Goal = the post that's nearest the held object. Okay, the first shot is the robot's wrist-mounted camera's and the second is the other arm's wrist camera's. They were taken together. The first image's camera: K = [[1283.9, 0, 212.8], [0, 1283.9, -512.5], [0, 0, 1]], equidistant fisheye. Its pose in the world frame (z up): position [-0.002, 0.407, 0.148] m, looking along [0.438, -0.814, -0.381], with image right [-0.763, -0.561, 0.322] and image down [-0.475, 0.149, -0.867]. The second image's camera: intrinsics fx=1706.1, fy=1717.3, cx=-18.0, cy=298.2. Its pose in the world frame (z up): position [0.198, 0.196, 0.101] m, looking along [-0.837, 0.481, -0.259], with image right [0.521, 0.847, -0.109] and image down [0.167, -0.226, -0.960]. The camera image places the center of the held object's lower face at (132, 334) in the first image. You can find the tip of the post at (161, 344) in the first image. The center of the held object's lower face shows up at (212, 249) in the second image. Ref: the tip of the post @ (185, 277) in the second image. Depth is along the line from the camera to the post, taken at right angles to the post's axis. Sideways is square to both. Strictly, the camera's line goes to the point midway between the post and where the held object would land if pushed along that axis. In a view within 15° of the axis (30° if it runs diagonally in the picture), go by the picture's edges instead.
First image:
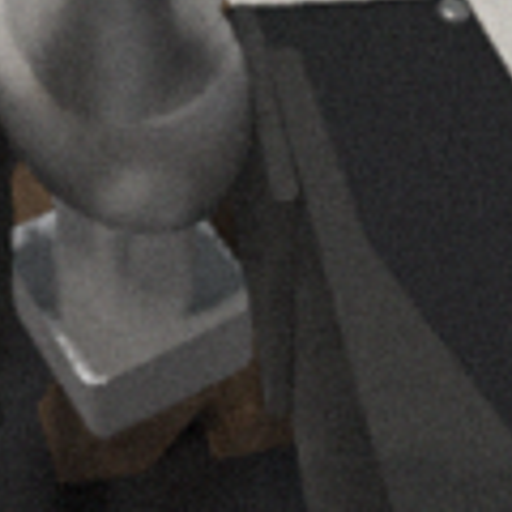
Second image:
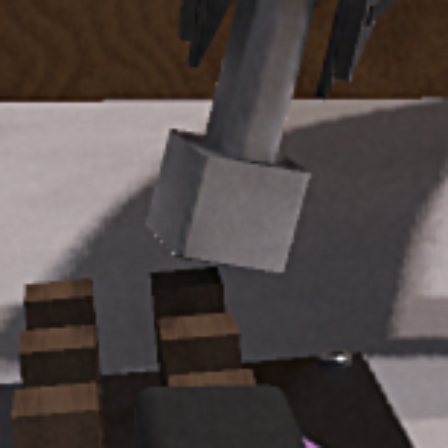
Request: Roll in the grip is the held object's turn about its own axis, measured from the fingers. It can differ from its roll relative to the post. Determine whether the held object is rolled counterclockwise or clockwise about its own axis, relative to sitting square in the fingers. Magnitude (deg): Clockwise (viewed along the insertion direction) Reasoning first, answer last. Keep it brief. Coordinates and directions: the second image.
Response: Across its bottom, its midline runs from (159, 241) to (265, 258)
Square in the fingers, that would run from (157, 234) to (268, 265)
So it's rolled about 27° counterclockwise
=> 27 degrees counterclockwise

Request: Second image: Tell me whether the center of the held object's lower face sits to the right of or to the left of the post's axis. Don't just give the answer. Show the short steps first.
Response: Bottom at (212, 249), post at (185, 277)
Gap along the axis ≈ 3.7 mm
Pushed straight on, it lands at (214, 274)
Its miss has a component of 29.0 px right
Scale that way ≈ 7.06 px/mm
Offset = 29.0 / 7.06 = 4.1 mm
=> right

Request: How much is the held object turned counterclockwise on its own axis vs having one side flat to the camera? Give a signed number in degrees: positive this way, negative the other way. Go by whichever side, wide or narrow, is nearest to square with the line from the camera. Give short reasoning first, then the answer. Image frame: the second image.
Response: Across its bottom, its midline runs from (159, 241) to (265, 258)
Square to the camera, that would run from (157, 235) to (268, 264)
So it's rolled about 22° counterclockwise
=> 22

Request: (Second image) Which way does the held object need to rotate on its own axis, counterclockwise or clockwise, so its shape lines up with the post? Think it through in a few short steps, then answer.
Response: Across its bottom, its midline runs from (159, 241) to (265, 258)
Matched to the post, that would run from (156, 237) to (268, 262)
So it's rolled about 14° counterclockwise
=> clockwise

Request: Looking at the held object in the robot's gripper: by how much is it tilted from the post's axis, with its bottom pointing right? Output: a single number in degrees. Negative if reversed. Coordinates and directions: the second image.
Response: -18

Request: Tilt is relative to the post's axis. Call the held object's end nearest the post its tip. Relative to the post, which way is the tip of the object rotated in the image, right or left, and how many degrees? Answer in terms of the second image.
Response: Left, 18 degrees

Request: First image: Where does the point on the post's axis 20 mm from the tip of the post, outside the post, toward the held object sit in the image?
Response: (231, 244)

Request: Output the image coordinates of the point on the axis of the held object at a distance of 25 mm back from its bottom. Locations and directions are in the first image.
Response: (123, 214)

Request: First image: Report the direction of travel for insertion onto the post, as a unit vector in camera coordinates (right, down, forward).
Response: [-0.32, 0.87, 0.38]

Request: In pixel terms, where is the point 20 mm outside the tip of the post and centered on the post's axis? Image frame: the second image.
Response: (174, 139)

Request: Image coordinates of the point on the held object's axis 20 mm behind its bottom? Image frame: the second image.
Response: (248, 112)

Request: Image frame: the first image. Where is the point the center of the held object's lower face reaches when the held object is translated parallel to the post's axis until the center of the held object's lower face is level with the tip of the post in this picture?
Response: (121, 350)

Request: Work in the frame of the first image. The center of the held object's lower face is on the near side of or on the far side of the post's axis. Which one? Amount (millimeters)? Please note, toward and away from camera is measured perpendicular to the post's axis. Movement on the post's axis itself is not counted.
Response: 3.1 mm to the near side

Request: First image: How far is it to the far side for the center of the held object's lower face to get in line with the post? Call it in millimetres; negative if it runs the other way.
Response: 3.1
